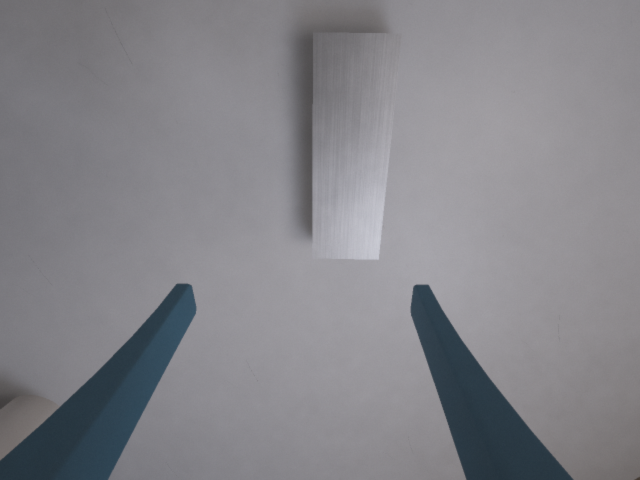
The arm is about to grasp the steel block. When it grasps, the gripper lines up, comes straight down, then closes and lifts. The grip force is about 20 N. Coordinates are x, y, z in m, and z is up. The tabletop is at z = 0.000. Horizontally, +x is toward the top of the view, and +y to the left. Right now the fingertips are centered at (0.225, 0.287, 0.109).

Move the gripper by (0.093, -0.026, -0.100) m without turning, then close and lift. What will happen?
It swings in the fingers, since they grip too far from its center of mass.
